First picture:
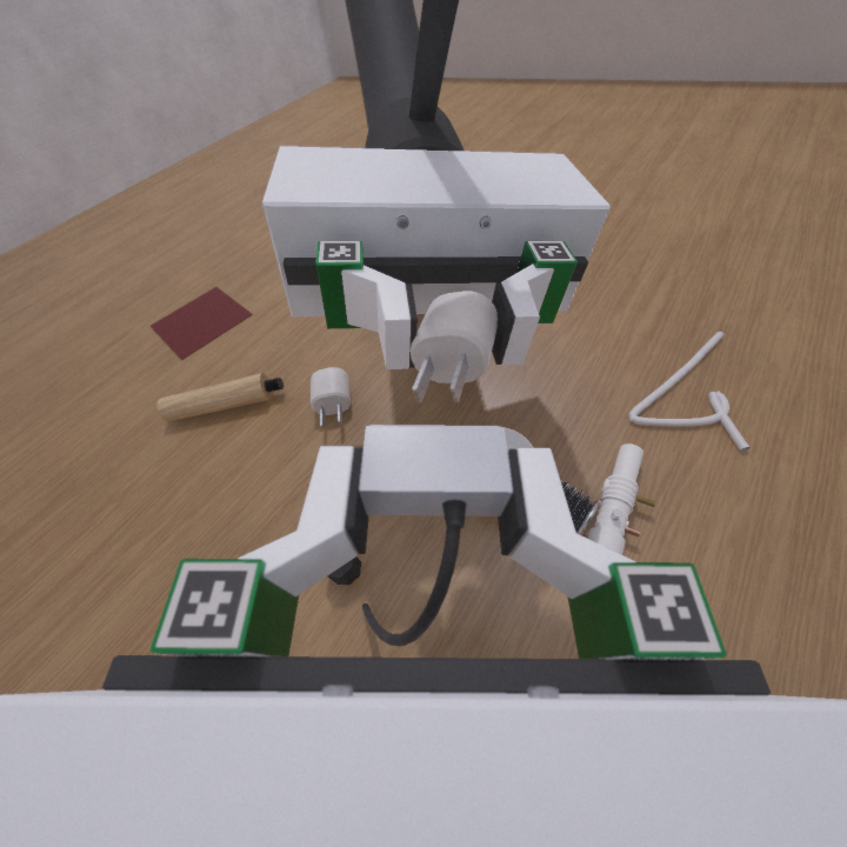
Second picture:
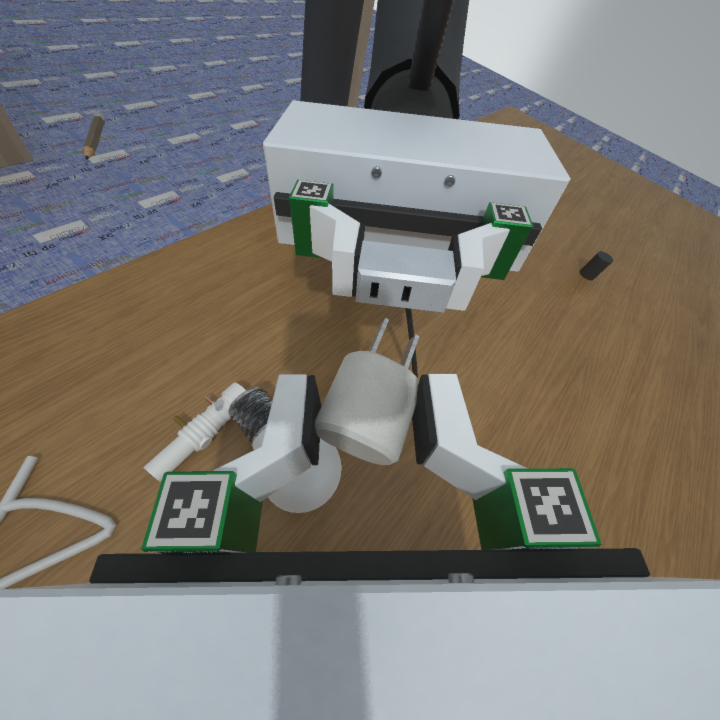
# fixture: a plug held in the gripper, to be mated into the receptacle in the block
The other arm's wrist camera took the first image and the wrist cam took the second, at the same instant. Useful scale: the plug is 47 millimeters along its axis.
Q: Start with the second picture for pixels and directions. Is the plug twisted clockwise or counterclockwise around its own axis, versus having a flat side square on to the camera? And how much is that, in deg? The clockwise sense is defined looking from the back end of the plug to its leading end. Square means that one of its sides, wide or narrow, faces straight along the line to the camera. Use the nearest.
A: Clockwise, 13°
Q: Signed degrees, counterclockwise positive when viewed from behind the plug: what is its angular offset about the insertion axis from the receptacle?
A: -17
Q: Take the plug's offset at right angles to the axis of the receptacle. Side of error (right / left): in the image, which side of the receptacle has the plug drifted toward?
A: Right
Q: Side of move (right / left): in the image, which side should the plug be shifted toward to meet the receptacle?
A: Left
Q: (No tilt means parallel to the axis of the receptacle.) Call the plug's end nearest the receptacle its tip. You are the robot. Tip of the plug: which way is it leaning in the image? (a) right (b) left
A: a
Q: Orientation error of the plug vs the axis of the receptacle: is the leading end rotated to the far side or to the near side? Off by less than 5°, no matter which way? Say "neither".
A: Near side
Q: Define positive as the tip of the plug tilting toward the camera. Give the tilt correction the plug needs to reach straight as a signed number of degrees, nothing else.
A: -7
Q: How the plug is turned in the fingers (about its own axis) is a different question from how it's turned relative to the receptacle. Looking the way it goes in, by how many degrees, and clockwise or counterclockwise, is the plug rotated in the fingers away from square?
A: It's rotated 19° clockwise away from square.
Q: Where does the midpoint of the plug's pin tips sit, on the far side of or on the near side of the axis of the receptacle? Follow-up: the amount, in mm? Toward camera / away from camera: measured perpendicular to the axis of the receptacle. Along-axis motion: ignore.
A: Far side, 3 mm
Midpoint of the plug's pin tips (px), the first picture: (435, 396)
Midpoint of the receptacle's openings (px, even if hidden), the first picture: (451, 438)
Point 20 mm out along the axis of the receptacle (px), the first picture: (449, 384)
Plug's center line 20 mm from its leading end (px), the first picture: (448, 358)
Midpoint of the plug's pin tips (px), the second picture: (399, 330)
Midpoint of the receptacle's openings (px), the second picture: (390, 292)
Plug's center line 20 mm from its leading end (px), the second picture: (381, 375)
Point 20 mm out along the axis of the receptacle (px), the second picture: (387, 329)
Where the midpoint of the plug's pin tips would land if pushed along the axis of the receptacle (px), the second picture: (400, 298)
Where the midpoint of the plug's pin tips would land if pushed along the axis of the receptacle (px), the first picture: (435, 442)
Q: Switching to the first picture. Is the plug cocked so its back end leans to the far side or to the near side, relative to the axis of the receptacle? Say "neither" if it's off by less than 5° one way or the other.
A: Far side
